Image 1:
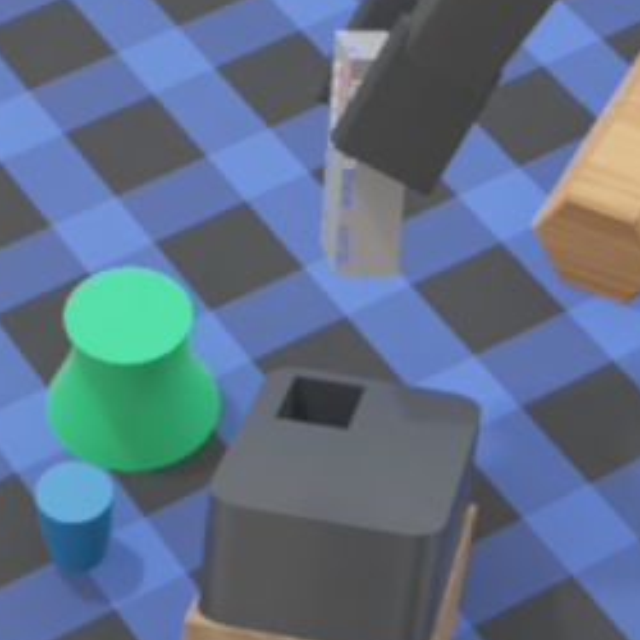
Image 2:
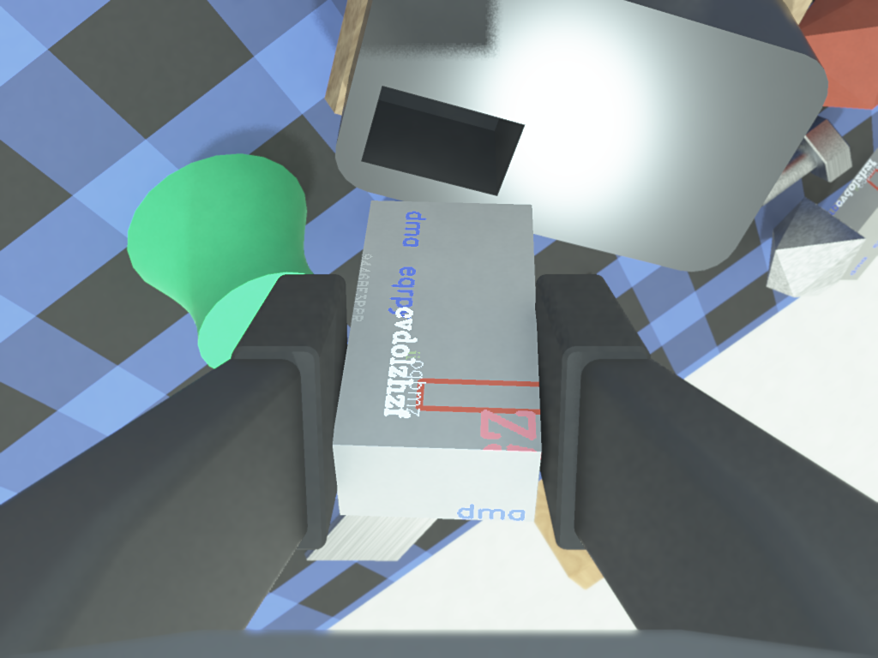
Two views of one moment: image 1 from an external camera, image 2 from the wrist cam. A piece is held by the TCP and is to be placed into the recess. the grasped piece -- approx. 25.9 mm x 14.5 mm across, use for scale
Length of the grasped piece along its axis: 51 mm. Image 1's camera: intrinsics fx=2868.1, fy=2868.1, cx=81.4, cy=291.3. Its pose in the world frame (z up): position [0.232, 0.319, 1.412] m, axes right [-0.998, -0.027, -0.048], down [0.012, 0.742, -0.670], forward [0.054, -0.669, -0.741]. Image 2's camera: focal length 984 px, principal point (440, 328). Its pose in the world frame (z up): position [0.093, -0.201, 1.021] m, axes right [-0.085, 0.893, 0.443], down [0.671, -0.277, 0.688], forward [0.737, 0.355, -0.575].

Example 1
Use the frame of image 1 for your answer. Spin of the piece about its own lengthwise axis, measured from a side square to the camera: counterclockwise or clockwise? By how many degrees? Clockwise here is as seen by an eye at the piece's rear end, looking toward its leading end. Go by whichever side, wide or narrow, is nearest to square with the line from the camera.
counterclockwise, 9 degrees

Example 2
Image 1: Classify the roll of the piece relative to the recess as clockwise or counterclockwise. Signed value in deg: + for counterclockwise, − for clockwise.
16

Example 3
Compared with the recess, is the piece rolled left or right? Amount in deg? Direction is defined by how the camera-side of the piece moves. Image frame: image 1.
right, 16 degrees

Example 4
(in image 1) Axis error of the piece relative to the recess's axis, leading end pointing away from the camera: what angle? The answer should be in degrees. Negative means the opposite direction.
-1

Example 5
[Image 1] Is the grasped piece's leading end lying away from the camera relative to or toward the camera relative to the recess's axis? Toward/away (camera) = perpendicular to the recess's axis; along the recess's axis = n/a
toward

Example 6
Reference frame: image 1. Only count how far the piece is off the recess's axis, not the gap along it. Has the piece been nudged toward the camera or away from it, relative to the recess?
Toward it

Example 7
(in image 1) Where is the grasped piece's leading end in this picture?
(358, 258)

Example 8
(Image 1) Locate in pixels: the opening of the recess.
(321, 402)

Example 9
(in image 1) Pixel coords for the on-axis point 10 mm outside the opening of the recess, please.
(325, 363)

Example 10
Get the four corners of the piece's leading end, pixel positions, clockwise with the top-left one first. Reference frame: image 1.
(320, 240), (380, 242), (396, 276), (334, 275)

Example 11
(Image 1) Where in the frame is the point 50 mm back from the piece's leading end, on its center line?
(374, 50)

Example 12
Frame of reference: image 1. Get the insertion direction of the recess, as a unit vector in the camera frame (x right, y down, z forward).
[-0.08, 0.94, 0.34]

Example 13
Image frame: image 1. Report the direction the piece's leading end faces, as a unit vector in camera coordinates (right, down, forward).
[-0.04, 0.95, 0.32]

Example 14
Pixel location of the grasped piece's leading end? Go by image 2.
(451, 237)

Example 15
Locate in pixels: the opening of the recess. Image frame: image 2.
(442, 143)

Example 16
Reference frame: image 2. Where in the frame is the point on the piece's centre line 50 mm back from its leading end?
(436, 477)

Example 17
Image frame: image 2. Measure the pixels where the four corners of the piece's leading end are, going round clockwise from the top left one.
(371, 200), (532, 204), (526, 273), (375, 269)

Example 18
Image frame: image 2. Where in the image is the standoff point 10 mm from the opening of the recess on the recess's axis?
(441, 170)

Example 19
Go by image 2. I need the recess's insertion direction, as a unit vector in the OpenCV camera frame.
[0.02, -0.66, 0.75]

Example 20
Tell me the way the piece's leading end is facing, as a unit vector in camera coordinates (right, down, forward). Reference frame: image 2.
[0.04, -0.69, 0.73]

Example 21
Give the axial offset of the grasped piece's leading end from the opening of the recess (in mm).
37.6 mm

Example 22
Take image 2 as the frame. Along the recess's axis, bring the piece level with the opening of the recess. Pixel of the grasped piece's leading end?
(453, 123)

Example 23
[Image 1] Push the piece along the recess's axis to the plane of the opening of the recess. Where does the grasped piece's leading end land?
(340, 406)
